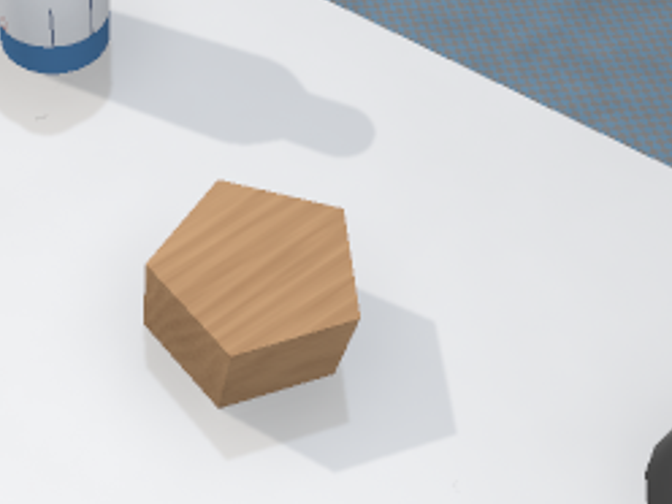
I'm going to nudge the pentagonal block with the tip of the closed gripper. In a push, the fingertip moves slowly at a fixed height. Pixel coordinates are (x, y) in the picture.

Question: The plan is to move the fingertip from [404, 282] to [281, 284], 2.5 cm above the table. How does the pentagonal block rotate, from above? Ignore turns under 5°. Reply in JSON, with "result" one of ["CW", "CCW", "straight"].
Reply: {"result": "straight"}
